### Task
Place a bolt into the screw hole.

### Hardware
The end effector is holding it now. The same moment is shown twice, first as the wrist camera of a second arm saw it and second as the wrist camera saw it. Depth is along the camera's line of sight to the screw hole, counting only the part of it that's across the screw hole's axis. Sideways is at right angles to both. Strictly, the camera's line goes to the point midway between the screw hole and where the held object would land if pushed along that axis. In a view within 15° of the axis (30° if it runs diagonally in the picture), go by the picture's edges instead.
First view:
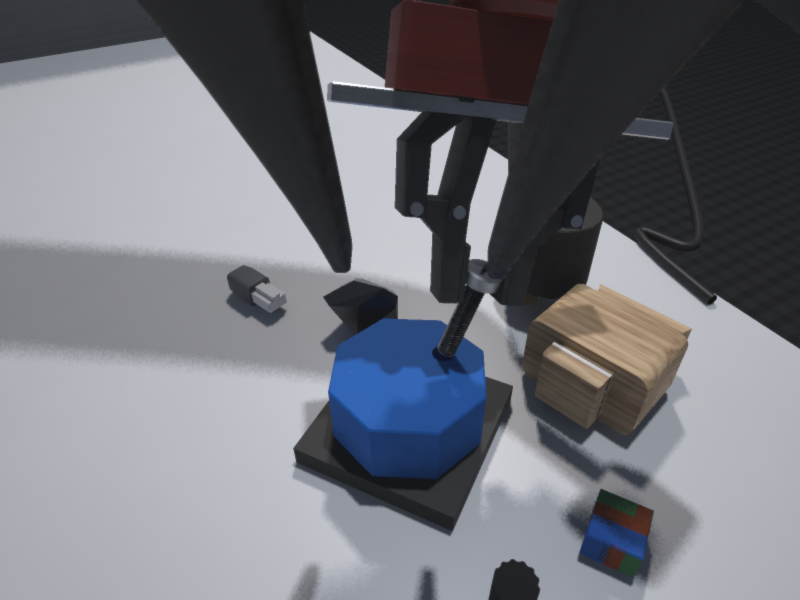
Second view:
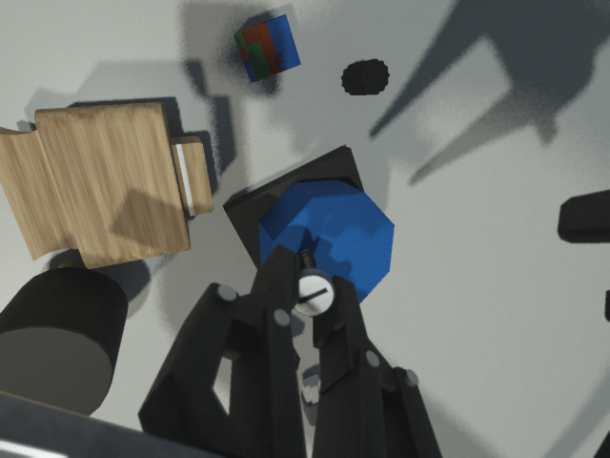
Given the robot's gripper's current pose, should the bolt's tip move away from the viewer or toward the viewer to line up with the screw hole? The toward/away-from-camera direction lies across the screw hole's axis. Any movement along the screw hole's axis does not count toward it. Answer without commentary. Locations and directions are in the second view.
Away

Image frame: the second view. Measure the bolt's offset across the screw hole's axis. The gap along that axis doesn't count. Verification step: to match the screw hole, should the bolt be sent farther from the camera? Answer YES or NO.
YES

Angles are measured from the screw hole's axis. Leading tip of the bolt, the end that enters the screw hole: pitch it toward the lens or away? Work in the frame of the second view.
Toward the lens

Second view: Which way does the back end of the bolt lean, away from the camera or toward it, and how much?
Toward the camera, 17 degrees.

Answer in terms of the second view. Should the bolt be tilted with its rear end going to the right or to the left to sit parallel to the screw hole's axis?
Right
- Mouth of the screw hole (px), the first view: (443,353)
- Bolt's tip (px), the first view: (446,350)
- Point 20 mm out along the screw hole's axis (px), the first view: (445,317)
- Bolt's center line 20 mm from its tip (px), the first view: (463,313)
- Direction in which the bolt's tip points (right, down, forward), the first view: [-0.31, 0.77, 0.56]
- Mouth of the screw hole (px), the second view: (303,258)
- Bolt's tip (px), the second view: (305,257)
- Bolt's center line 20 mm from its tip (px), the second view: (308,273)
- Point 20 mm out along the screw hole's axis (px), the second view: (320,278)
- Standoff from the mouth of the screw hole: 2 mm
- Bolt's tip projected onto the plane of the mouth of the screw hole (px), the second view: (303,255)
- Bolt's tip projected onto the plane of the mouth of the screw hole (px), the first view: (445,354)

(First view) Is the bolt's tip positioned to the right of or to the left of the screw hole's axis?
Right

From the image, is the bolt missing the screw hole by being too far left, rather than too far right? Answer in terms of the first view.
No
